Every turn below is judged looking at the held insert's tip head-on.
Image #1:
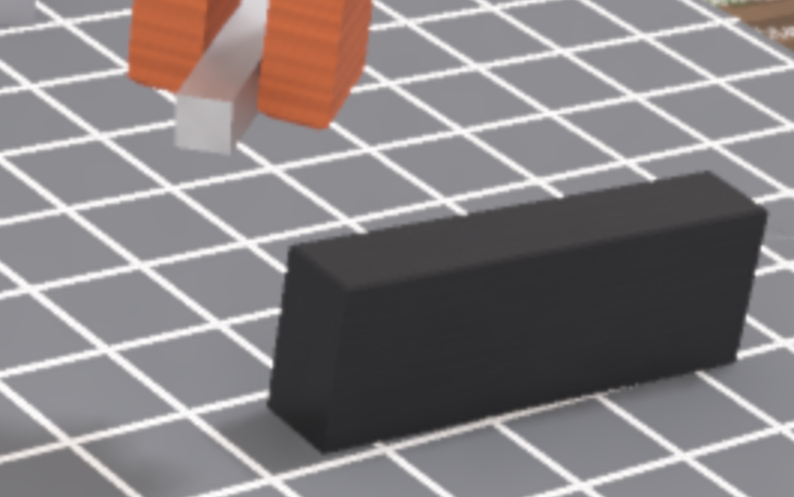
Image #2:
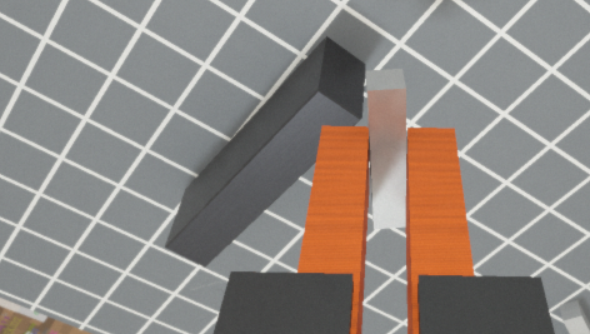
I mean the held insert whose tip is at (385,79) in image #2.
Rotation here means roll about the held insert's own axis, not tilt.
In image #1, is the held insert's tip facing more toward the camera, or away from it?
Toward
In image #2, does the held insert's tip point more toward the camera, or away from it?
Toward
